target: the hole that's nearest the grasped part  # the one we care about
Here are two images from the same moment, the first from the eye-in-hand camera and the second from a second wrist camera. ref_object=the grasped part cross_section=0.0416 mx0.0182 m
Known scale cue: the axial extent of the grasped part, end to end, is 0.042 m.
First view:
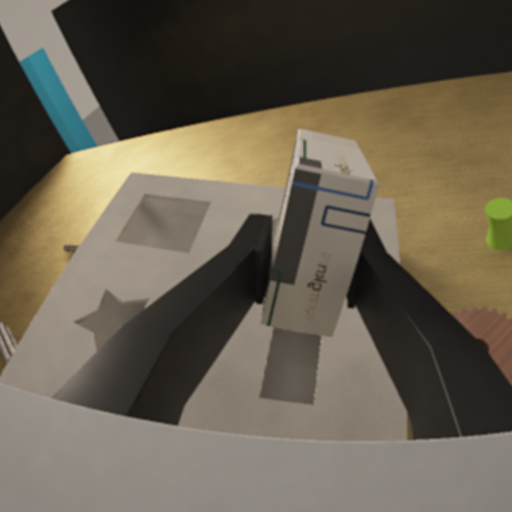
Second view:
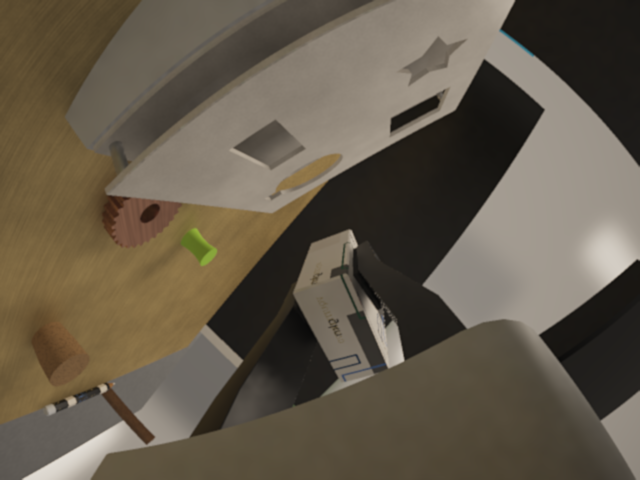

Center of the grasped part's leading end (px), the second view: (325, 255)
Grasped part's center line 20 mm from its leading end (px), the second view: (346, 300)

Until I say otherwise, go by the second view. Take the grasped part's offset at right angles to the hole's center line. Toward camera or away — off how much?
7.9 mm toward the camera.
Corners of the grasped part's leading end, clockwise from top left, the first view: (273, 252), (323, 262), (329, 337), (262, 325)
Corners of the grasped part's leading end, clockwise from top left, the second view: (311, 243), (348, 229), (345, 273), (294, 290)
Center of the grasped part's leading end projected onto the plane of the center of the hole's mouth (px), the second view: (265, 144)

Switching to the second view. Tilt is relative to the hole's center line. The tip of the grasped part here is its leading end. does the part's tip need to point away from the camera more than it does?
yes

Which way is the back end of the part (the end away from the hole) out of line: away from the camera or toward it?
Away from the camera
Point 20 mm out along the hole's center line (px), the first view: (296, 322)

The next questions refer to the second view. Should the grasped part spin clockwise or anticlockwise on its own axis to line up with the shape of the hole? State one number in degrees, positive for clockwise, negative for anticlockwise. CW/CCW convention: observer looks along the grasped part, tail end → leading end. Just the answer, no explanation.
3
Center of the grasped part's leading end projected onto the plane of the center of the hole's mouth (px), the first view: (291, 370)

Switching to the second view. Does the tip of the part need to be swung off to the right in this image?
No.

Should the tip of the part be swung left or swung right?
It should be swung left.
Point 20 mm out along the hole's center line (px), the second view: (295, 190)
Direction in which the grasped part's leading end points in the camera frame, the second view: [-0.40, -0.87, -0.28]
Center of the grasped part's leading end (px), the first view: (297, 289)
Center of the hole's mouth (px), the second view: (272, 149)
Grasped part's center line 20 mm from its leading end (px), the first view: (313, 227)
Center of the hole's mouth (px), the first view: (294, 352)

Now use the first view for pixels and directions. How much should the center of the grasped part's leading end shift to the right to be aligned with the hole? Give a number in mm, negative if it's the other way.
0.4

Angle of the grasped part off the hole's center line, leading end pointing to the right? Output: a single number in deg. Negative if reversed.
-9

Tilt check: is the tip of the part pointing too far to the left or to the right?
left
